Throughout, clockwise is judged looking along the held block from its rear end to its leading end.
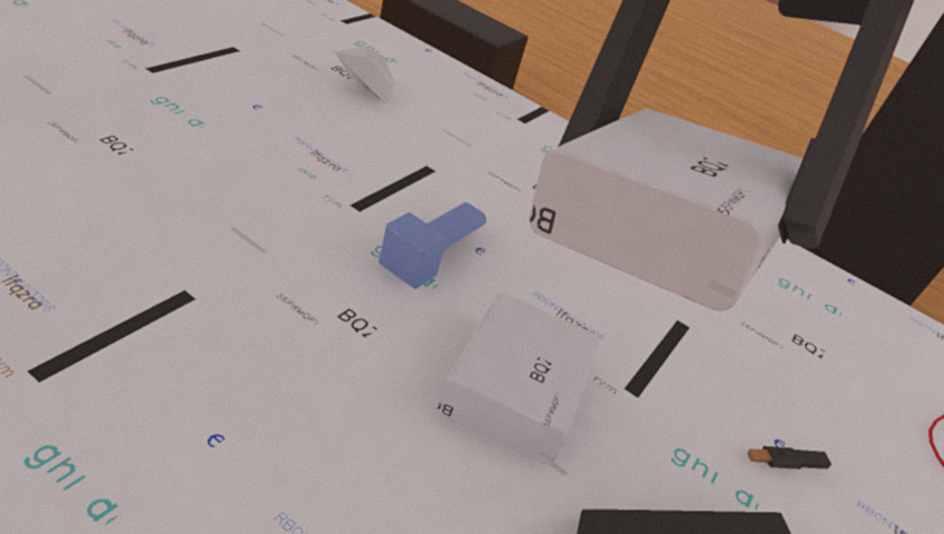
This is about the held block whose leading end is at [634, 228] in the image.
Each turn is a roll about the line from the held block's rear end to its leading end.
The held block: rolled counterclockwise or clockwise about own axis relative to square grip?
counterclockwise
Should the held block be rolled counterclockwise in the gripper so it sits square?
no
